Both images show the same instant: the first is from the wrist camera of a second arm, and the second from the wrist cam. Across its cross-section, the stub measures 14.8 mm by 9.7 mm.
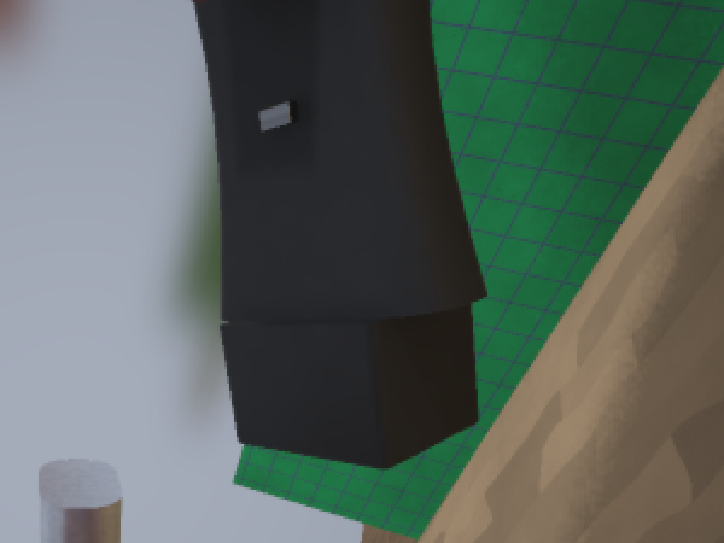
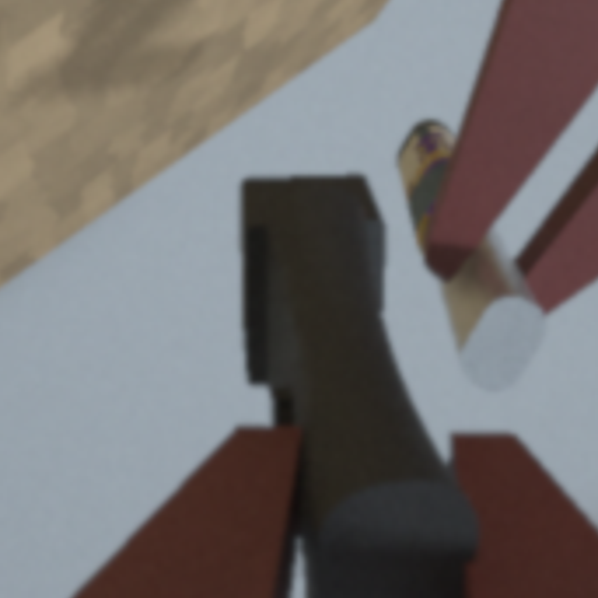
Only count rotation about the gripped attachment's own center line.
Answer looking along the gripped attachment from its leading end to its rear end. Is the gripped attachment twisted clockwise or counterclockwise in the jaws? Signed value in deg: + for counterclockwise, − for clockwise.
1
